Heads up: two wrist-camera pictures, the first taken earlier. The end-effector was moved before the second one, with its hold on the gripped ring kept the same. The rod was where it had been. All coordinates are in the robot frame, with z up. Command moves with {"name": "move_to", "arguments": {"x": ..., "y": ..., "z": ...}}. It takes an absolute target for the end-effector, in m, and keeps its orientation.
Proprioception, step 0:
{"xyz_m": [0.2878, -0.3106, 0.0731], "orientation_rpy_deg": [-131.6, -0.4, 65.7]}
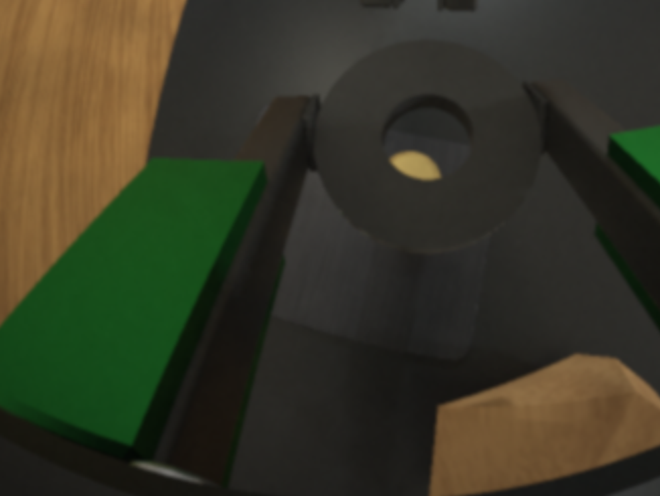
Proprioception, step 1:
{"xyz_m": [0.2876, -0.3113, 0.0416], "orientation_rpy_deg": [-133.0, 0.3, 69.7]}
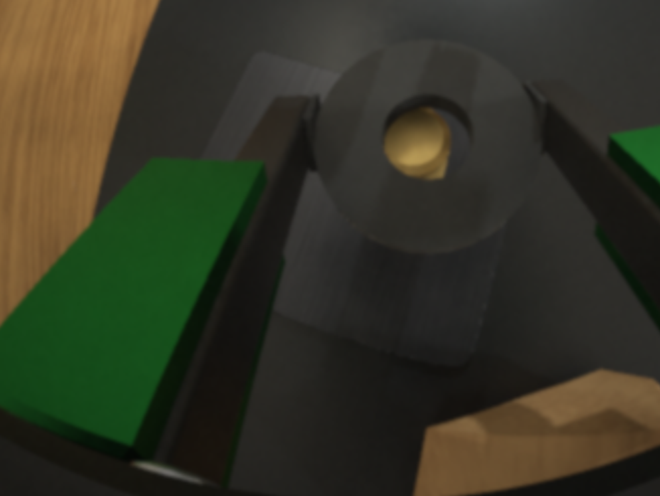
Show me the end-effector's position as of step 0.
[0.2878, -0.3106, 0.0731]
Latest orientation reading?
[-133.0, 0.3, 69.7]
